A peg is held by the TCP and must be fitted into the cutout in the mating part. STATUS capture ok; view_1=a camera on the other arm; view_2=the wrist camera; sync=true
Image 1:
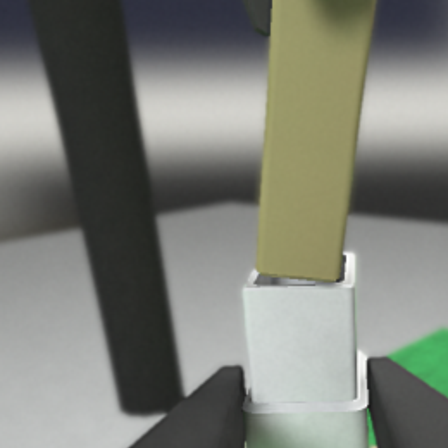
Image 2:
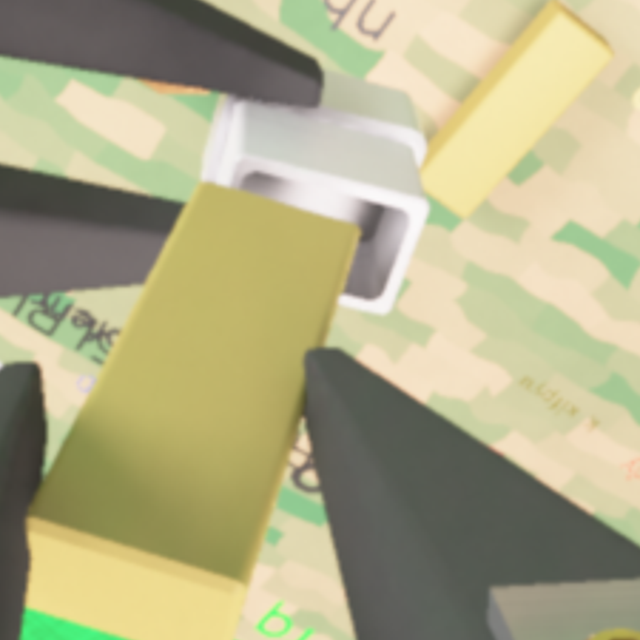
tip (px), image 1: (298, 254)
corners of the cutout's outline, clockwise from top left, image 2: (244, 167), (416, 211), (380, 304), (217, 264)
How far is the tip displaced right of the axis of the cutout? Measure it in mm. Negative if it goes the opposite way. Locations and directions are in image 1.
-0.6
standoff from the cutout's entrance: 3.3 mm
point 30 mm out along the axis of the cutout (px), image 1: (291, 56)
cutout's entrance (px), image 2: (314, 238)
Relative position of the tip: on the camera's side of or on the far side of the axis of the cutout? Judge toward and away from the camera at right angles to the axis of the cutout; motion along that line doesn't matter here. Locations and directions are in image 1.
camera's side
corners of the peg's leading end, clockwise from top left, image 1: (268, 228), (331, 235), (333, 283), (260, 275)
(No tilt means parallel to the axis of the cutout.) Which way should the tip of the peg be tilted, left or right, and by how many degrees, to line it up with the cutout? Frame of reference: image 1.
Right, 8 degrees
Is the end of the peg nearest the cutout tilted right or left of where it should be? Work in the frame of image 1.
left
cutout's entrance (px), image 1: (303, 268)
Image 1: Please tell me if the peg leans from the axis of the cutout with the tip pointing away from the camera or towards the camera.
away
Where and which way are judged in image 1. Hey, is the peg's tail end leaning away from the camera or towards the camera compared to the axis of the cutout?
towards
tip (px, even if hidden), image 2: (271, 239)
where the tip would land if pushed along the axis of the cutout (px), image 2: (271, 226)
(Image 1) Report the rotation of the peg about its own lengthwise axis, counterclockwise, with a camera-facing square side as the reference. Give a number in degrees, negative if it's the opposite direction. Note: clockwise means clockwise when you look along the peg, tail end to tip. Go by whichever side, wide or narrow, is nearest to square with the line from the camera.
1
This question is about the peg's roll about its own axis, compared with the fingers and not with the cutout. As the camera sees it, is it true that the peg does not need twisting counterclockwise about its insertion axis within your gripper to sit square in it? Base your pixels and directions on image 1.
No
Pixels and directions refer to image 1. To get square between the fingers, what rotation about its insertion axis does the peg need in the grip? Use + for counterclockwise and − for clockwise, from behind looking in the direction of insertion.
11°
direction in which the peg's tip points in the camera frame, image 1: [-0.11, 0.83, 0.54]
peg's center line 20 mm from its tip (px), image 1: (312, 112)
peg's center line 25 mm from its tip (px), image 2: (219, 366)
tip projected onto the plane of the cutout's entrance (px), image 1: (299, 276)
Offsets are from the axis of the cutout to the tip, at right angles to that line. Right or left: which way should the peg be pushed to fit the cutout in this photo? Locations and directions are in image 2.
It should be pushed to the right.
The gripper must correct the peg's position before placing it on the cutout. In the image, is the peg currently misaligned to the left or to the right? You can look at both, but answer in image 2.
To the left
